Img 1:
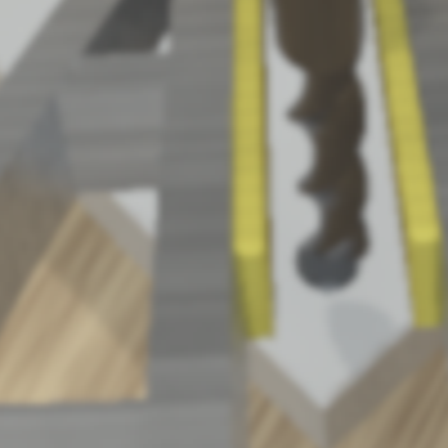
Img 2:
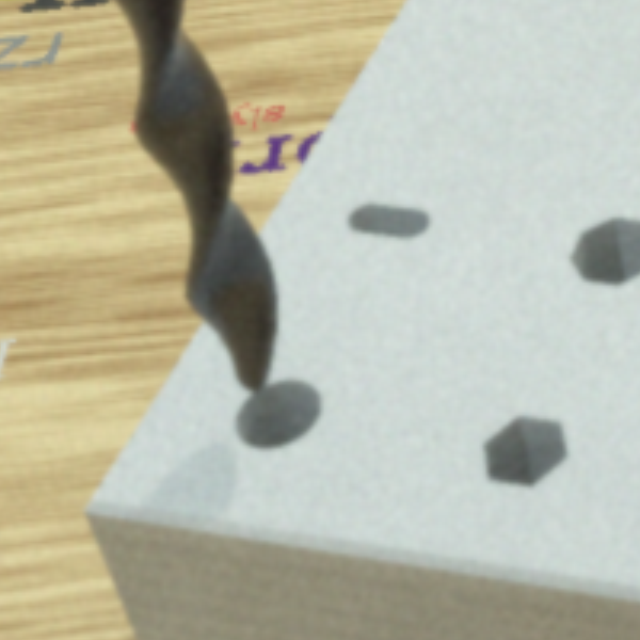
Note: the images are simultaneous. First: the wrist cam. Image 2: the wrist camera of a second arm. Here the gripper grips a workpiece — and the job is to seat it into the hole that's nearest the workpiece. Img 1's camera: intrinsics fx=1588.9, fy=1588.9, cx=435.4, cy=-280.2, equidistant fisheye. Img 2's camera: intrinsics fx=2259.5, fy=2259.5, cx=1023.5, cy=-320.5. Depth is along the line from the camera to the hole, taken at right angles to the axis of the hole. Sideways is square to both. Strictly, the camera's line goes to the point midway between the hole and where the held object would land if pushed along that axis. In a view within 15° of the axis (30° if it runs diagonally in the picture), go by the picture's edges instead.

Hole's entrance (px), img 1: (328,260)
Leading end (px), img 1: (337,246)
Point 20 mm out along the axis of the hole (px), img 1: (325,196)
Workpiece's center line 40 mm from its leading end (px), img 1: (322,69)
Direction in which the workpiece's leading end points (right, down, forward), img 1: [-0.03, 0.60, 0.80]
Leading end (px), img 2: (252,361)
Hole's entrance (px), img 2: (278,413)
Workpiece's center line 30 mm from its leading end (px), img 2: (162,51)
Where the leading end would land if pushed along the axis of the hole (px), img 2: (273,426)
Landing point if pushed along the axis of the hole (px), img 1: (337,268)
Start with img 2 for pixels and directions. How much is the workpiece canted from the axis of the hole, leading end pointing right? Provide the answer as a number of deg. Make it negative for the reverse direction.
-1.2
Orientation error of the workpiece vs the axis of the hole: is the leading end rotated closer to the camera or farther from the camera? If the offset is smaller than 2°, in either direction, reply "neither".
neither
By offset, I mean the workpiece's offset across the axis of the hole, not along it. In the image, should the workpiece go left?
No
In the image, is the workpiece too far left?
Yes
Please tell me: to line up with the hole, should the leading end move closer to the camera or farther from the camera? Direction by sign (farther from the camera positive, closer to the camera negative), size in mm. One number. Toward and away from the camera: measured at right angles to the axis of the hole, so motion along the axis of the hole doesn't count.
1.0
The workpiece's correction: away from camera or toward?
Away from the camera.
